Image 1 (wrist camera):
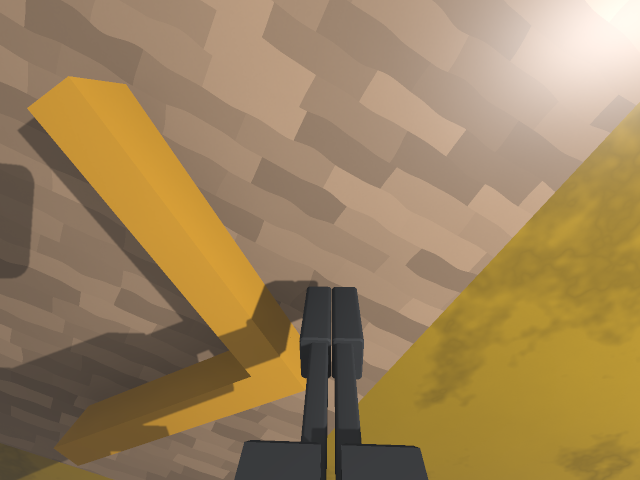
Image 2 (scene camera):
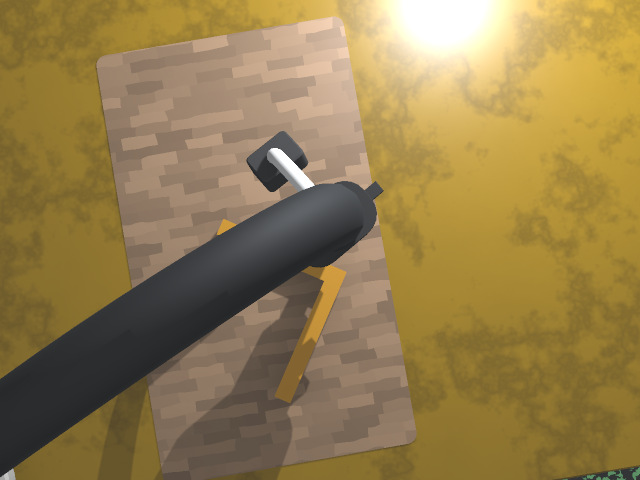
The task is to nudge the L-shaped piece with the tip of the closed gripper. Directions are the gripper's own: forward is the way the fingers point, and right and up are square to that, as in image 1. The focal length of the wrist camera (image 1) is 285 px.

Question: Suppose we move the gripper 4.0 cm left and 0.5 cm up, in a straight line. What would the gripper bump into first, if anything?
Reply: The L-shaped piece

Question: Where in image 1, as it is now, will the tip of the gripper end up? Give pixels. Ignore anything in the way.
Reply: (230, 291)

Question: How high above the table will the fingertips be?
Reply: 1.5 cm
